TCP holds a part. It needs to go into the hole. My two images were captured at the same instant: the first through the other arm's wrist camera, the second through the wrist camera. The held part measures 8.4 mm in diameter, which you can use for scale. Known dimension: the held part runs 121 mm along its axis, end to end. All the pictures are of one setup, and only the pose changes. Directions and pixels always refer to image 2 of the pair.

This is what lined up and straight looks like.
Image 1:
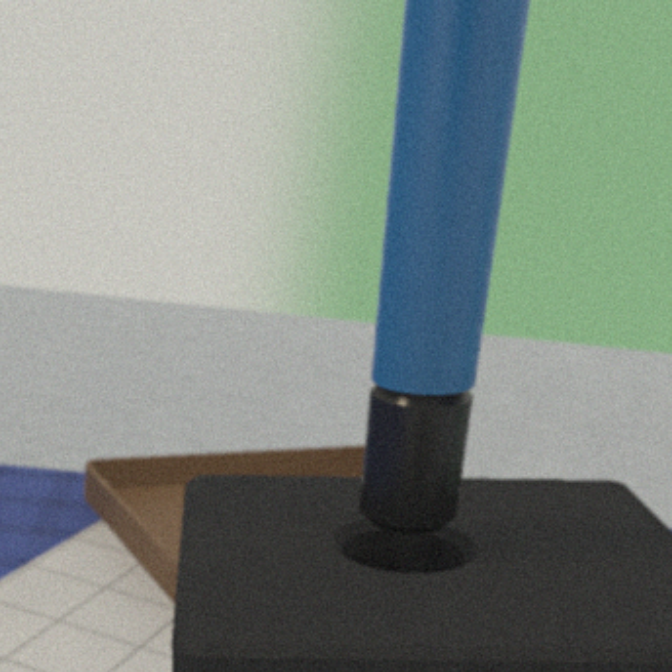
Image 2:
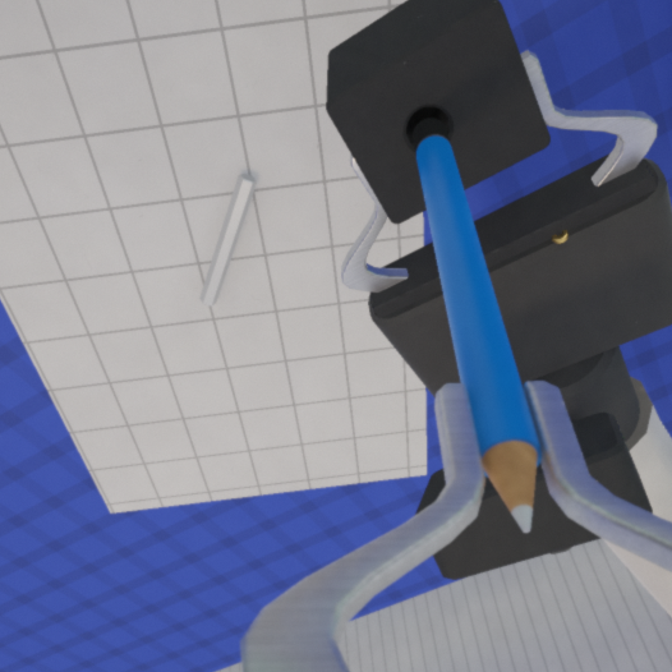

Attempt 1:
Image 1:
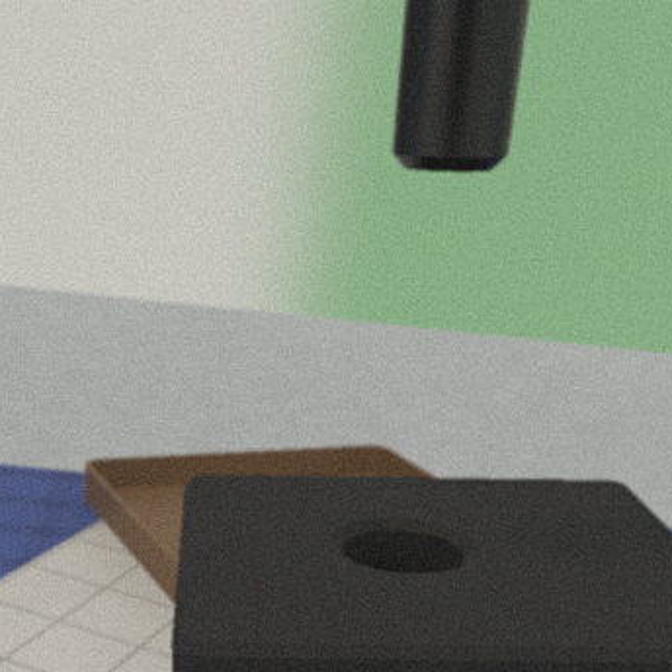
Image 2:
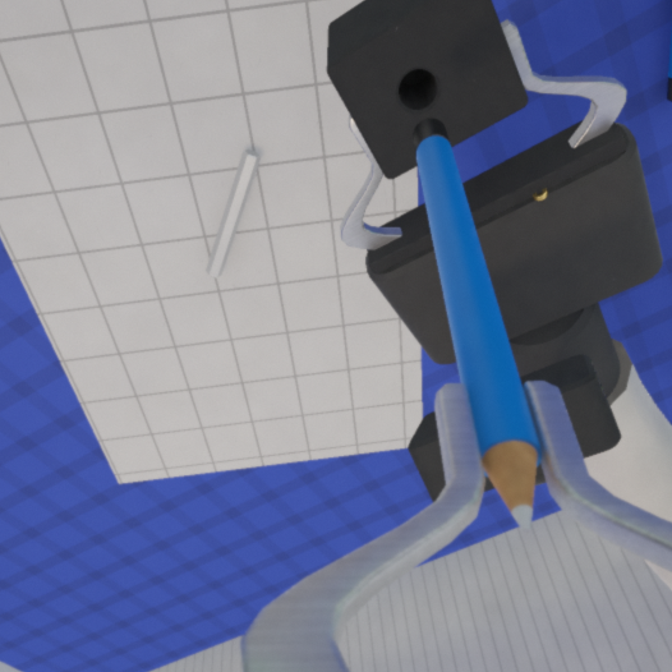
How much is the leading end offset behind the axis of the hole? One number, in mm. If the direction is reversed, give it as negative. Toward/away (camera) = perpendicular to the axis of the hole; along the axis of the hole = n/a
0.3

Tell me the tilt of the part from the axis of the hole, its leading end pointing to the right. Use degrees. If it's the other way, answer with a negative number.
0

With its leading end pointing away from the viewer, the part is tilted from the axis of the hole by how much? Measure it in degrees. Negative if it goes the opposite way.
0

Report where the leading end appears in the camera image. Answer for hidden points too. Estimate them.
(429, 133)

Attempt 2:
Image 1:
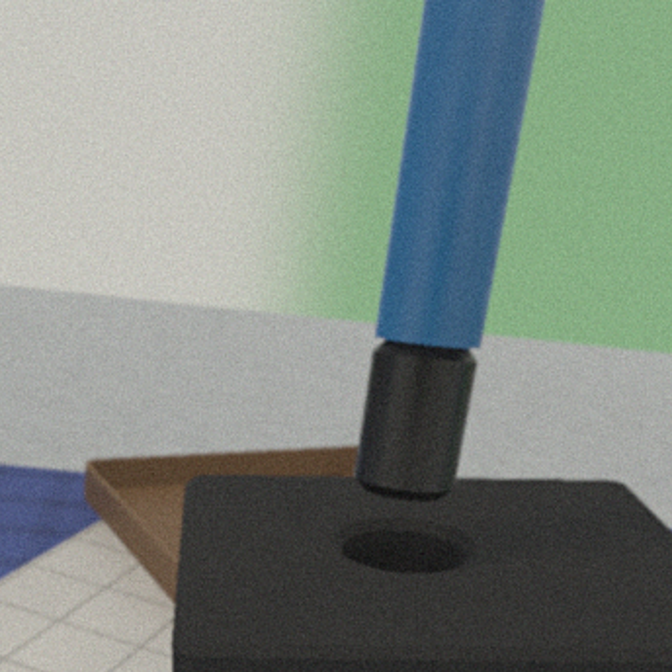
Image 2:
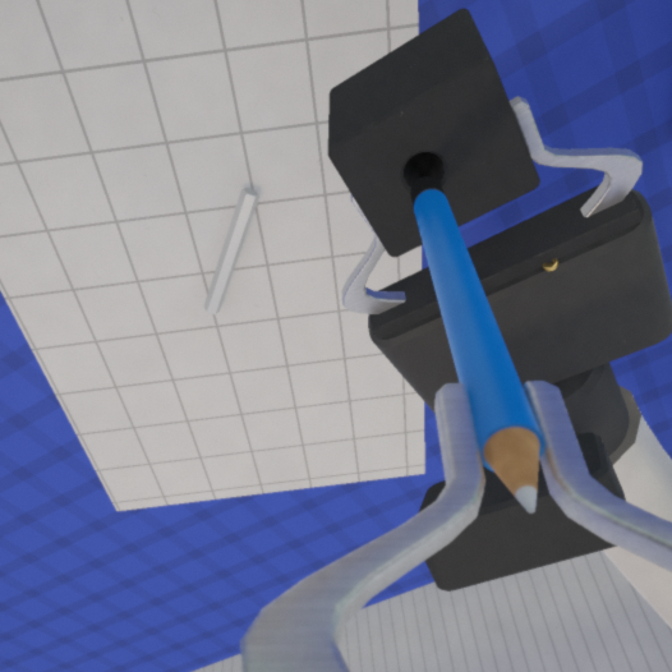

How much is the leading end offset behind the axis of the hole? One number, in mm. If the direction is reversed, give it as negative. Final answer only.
2.4

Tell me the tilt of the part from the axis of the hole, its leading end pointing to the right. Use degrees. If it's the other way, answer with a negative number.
-2

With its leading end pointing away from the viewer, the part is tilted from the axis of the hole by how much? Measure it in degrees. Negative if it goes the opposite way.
10

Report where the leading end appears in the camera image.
(426, 191)
